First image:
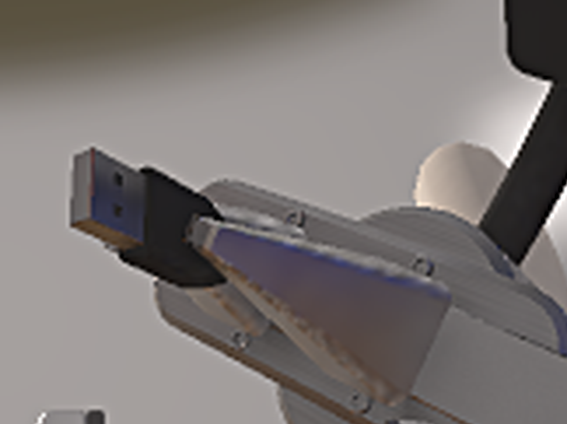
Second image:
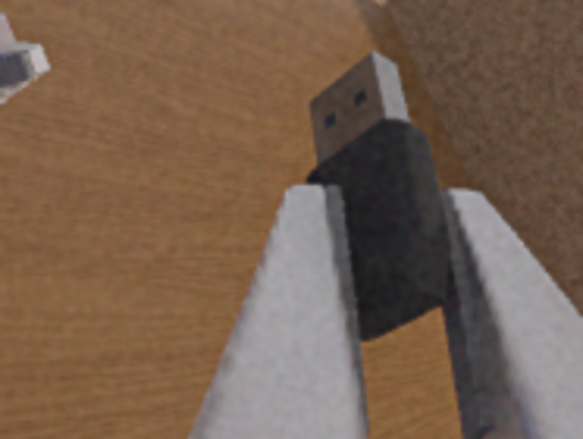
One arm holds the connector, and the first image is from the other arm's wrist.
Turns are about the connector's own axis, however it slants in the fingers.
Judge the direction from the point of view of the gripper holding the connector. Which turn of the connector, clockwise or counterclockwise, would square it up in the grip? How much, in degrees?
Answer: Counterclockwise, 31°
